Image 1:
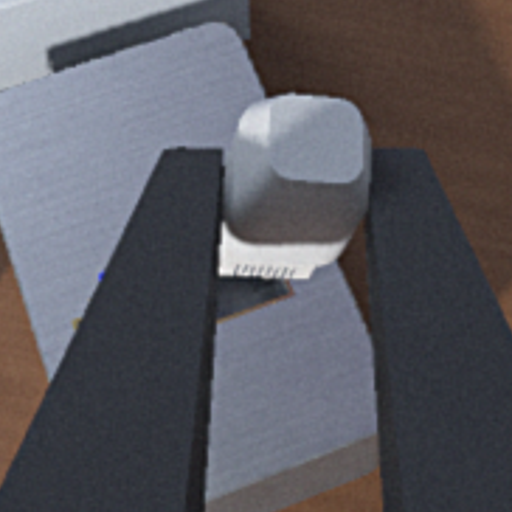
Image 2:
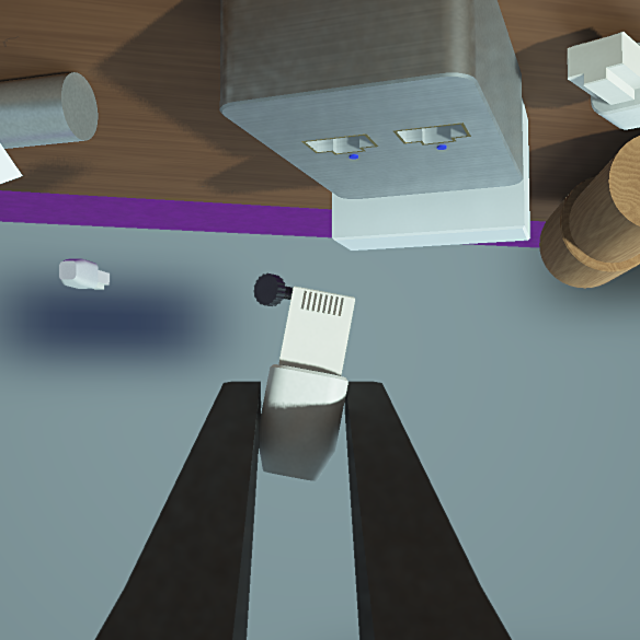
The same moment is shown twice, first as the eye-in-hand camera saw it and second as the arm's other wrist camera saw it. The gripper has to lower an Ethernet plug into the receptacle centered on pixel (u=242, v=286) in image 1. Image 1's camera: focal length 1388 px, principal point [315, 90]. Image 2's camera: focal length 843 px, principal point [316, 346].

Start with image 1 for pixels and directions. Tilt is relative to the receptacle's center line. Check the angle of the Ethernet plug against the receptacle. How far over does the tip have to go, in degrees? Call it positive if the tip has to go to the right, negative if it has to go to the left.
+10°

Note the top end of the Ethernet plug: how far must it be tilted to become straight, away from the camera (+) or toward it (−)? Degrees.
2°

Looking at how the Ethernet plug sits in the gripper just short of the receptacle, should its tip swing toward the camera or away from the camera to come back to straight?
Its tip should swing 2° toward the camera.

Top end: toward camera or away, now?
toward

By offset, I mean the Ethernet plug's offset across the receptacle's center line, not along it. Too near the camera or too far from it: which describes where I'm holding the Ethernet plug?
Too near the camera.

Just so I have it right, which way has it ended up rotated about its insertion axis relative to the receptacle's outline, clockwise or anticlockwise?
Clockwise

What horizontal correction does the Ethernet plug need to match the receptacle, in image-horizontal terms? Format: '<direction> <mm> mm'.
left 2.9 mm
